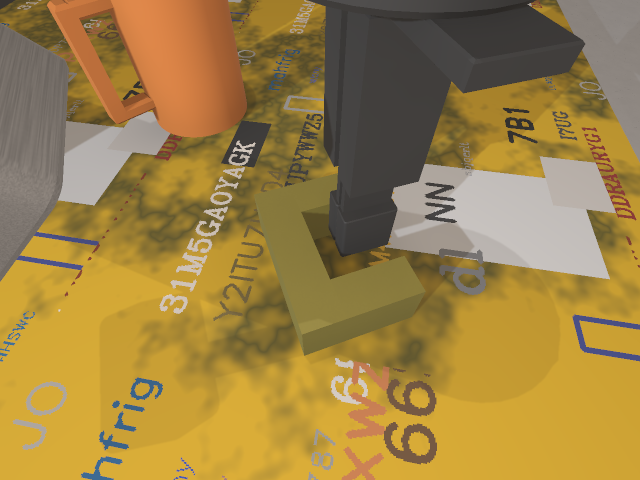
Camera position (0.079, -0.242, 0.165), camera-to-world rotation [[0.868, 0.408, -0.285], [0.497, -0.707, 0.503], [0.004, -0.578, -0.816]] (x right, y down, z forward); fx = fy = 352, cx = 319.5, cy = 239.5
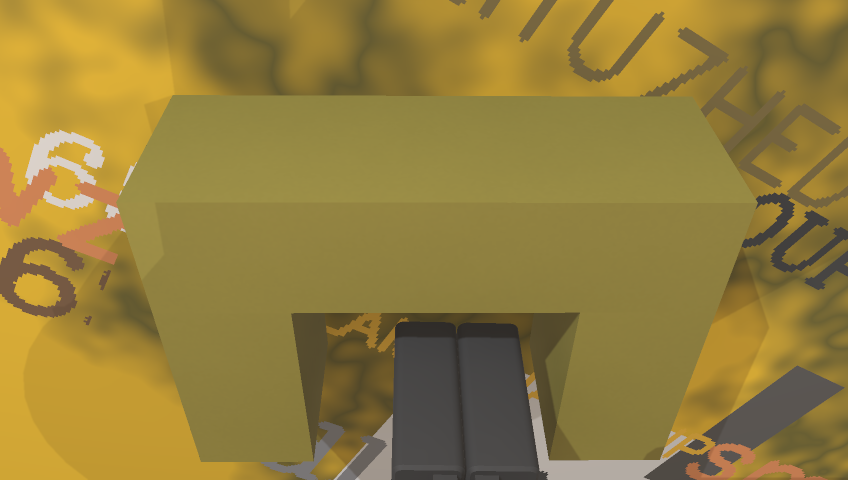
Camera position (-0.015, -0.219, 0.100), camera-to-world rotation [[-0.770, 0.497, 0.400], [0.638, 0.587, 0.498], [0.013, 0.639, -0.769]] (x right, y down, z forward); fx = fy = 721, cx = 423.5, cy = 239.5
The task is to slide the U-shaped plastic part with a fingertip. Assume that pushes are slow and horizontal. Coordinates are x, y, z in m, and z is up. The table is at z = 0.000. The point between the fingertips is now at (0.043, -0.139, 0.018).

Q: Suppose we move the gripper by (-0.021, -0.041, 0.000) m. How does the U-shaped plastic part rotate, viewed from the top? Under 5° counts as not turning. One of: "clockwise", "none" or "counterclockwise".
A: none

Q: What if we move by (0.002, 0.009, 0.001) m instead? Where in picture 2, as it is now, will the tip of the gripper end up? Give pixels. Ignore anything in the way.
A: (473, 405)

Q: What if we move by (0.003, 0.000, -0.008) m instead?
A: (439, 344)
